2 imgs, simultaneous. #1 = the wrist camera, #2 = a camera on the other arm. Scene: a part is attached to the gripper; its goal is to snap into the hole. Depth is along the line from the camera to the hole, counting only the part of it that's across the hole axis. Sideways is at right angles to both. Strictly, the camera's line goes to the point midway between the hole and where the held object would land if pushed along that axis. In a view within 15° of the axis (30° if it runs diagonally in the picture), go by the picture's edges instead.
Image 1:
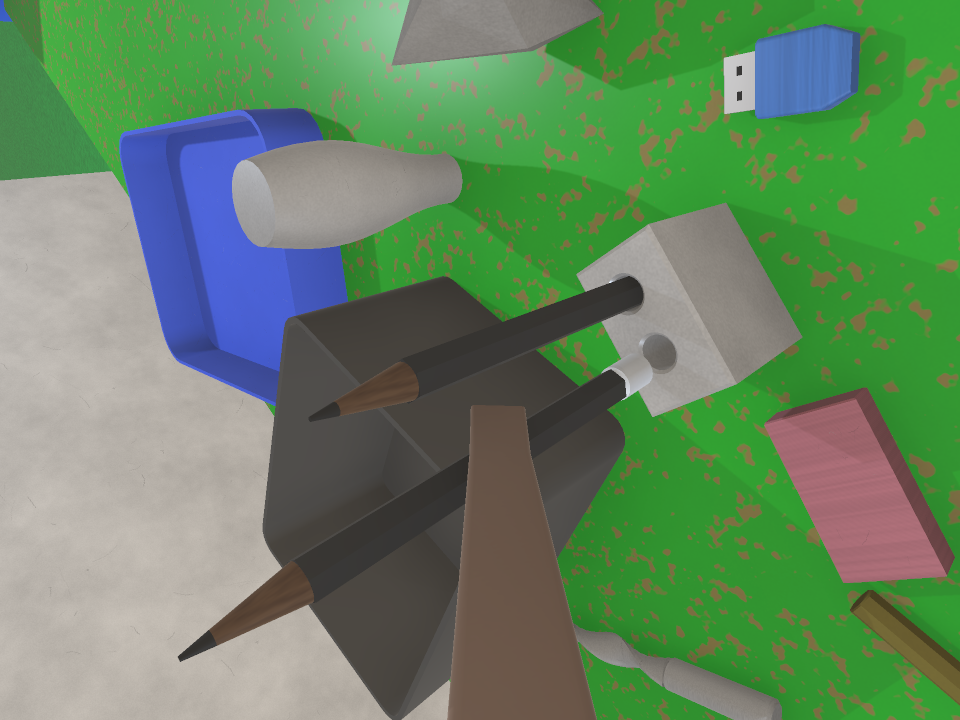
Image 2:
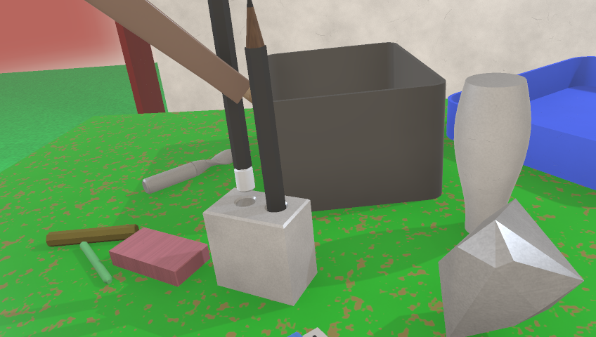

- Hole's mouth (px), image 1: (657, 353)
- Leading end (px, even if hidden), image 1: (639, 368)
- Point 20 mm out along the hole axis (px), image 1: (613, 376)
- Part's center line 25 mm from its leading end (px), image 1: (579, 406)
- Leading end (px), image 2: (246, 189)
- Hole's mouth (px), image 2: (245, 201)
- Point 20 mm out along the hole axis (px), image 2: (239, 163)
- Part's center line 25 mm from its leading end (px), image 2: (239, 140)
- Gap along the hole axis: 4.1 mm
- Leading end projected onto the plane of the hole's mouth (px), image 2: (247, 196)
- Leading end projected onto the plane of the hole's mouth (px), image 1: (648, 363)
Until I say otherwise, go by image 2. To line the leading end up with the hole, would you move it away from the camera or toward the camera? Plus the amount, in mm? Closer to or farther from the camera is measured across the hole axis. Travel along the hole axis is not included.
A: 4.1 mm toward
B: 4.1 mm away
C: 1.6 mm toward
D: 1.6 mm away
A
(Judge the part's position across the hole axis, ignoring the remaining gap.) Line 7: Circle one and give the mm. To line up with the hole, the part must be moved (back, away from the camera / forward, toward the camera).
Forward, toward the camera, 4.1 mm
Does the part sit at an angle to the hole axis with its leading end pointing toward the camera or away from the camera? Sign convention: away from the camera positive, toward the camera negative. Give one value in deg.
-5
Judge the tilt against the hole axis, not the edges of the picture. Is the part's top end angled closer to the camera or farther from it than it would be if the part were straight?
It's angled farther from the camera.
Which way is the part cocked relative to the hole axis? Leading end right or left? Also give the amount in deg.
Left, 1°
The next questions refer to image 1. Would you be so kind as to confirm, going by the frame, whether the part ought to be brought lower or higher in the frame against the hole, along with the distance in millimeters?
Higher, 1.2 mm
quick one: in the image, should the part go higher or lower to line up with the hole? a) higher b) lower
a
